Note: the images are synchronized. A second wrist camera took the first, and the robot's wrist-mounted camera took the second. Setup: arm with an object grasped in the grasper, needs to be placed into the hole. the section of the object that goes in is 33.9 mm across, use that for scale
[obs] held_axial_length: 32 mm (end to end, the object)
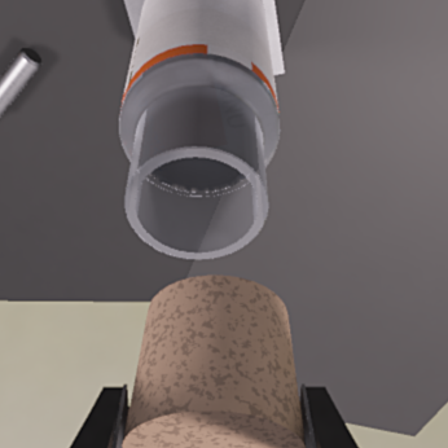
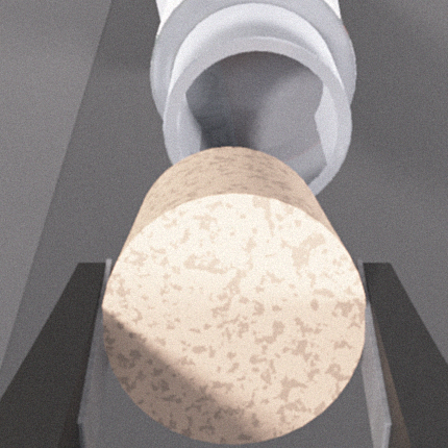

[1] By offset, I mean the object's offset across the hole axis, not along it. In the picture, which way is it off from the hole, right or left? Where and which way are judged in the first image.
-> right
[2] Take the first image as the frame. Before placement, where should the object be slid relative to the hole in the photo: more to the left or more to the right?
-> It should be slid more to the left.
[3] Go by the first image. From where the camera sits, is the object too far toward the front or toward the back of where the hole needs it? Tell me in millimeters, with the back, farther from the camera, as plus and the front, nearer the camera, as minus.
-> -4 mm
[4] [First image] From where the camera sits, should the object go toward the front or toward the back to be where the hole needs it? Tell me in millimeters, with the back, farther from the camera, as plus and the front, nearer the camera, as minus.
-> +4 mm
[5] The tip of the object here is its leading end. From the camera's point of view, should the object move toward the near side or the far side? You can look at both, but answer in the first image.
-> Toward the far side.
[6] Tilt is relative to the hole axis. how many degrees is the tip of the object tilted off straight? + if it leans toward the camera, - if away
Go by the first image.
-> +7°
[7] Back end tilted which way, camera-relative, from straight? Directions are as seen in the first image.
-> Away from the camera.
